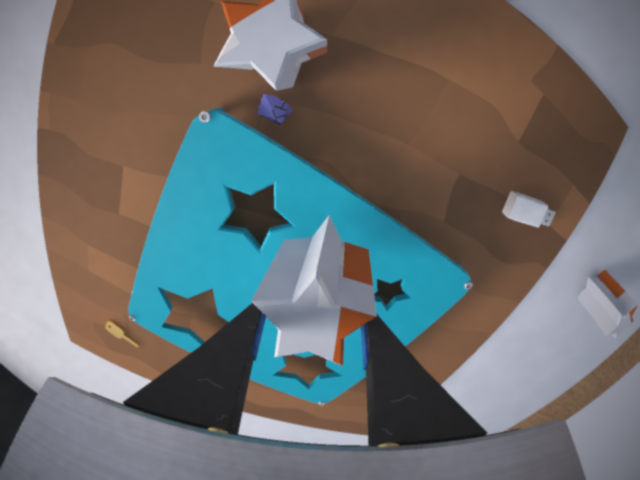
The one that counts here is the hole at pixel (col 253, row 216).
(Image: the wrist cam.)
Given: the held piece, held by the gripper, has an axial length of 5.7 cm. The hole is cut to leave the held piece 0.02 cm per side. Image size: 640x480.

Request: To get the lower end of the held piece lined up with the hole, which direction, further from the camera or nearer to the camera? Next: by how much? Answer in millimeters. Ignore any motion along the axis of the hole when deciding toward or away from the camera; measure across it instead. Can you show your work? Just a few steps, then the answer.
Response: Leading end at (325, 256), hole at (253, 216)
Gap along the axis ≈ 18.4 mm
Pushed straight in, it lands at (325, 237)
Its miss has a component of 4.3 px further from the camera
Scale that way ≈ 1.62 px/mm
Offset = 4.3 / 1.62 = 2.7 mm
=> nearer, 2.7 mm
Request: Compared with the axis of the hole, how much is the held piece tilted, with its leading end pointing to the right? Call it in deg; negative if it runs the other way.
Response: 6
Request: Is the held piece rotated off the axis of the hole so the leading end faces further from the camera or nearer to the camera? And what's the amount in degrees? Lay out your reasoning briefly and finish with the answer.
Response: Leading end at (325, 256)
50 mm back along its center line: (313, 315)
If it were straight, that would be at (324, 331)
The difference has a component of 12.0 px nearer to the camera
At about 1.97 px/mm, that's 12.0 / 1.97 = 6.1 mm
Its tail end leans asin(6.1 / 50) = 7° that way, so its leading end points further from the camera
=> further, 7°
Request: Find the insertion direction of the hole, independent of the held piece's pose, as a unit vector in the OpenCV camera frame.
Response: [0.02, -0.50, 0.86]
